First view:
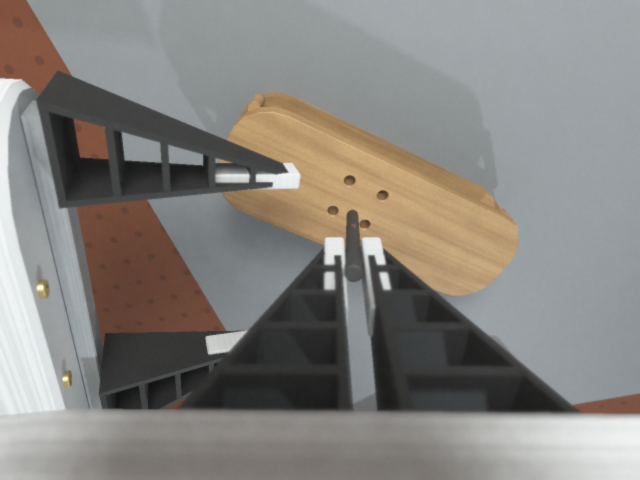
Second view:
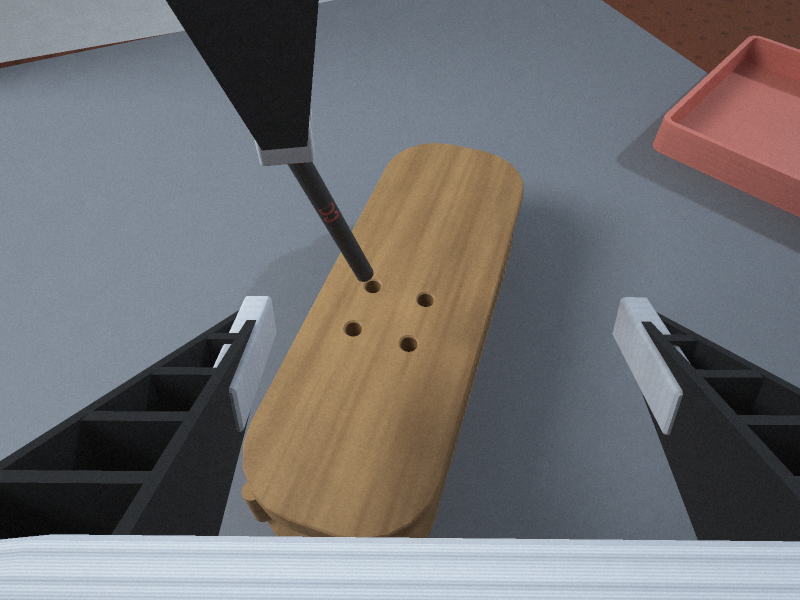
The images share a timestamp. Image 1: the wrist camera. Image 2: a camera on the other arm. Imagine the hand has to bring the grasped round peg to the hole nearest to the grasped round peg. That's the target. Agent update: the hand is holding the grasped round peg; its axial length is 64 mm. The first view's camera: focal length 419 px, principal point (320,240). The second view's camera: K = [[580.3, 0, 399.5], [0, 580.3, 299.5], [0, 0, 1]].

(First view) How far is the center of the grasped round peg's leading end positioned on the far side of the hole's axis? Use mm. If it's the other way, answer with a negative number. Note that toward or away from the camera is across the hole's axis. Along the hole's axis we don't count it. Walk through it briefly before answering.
The first view: tip at (352,215), hole at (349,181)
The second view: tip at (365,275), hole at (353,328)
Let g be the gap along the axis, d the offset away from the first view's camera, and s the offset to the right in the first view
s ≈ -0.3 mm
In the first view it looks 12.9 mm out along the axis: 0.42 g + 0.91 d = 12.9
In the second view it looks 12.6 mm out along the axis: 0.58 g + 0.11 d + 0.81 s = 12.6
Solving: g = 21.3 mm, d = 4.3 mm
So: +4.3
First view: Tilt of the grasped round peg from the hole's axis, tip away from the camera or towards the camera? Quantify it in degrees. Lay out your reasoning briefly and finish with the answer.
Tip at (352,215)
50 mm back along its center line: (353,255)
If it were straight, that would be at (361,302)
The difference has a component of 42.4 px towards the camera
At about 2.87 px/mm, that's 42.4 / 2.87 = 14.8 mm
Its back end leans asin(14.8 / 50) = 17° that way, so its tip points away from the camera
So: 17° away
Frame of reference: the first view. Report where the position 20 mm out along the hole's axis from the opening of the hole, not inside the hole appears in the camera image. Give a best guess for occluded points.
(351,203)
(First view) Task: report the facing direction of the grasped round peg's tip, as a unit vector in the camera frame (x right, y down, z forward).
[0.07, -0.27, 0.96]
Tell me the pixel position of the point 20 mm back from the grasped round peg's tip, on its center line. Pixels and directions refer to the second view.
(336,224)
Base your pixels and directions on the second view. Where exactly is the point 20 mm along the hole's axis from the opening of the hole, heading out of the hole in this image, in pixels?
(348,281)
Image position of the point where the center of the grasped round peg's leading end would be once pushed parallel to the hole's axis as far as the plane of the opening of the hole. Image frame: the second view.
(368,325)
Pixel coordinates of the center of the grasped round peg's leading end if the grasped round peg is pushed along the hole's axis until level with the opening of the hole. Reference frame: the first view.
(349,190)
